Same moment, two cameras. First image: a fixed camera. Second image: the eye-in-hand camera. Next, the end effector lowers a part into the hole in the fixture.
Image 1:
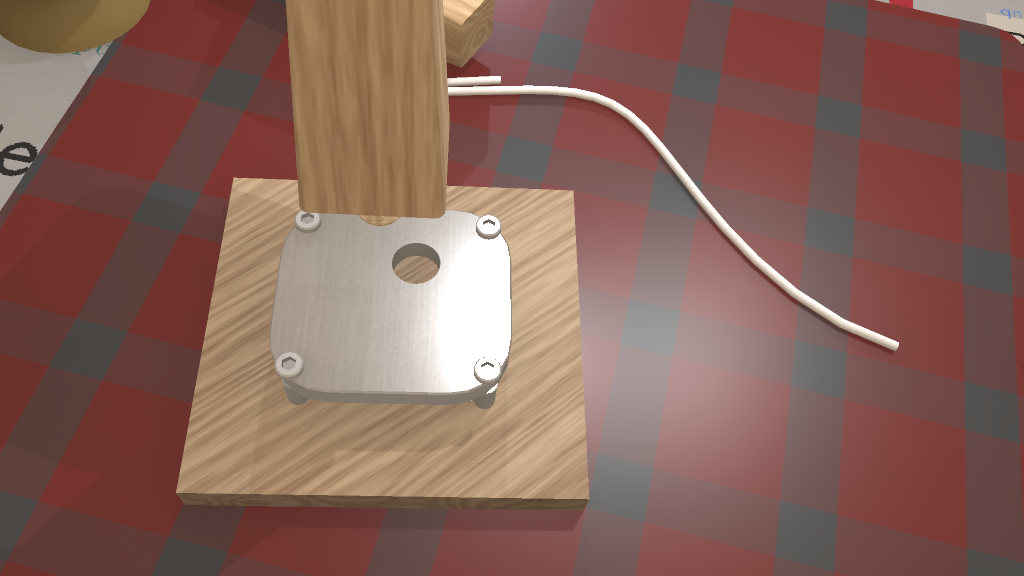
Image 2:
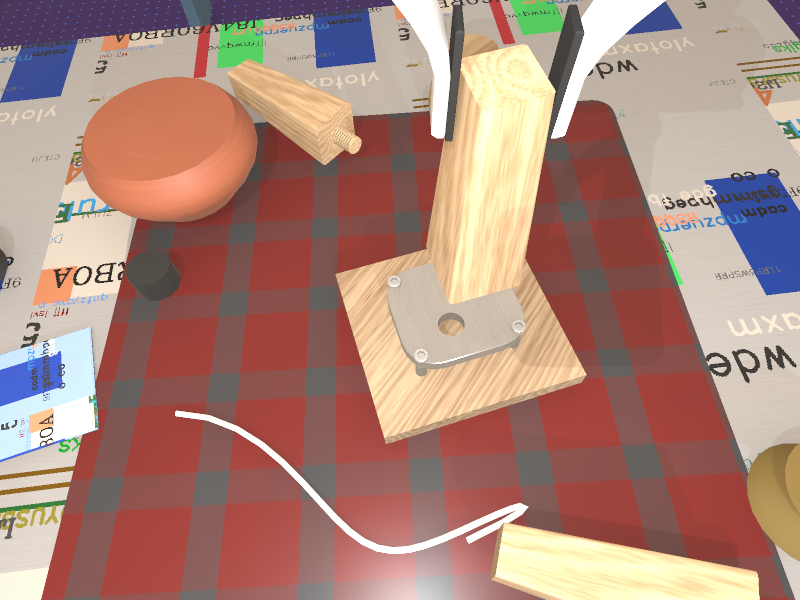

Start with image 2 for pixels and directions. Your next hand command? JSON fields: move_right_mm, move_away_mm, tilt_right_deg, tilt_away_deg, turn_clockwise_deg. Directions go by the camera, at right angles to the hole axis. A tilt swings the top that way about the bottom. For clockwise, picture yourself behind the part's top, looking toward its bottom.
{"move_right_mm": -5.2, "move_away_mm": -5.0, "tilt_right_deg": -1, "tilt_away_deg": 3, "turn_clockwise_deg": 0}
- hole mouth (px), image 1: (416, 263)
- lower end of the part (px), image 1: (380, 208)
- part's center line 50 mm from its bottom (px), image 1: (368, 13)
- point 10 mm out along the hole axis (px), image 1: (415, 239)
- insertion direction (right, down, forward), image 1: [-0.07, 0.51, 0.86]
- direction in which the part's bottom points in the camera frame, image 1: [-0.08, 0.56, 0.82]
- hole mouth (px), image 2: (451, 324)
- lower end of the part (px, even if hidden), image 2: (468, 283)
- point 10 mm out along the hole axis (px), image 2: (452, 312)
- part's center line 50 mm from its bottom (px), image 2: (483, 200)
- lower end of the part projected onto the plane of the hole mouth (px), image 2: (464, 315)
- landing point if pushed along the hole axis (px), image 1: (385, 270)
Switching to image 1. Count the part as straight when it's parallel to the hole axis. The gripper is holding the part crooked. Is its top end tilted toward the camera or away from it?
away
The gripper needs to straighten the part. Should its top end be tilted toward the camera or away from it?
toward
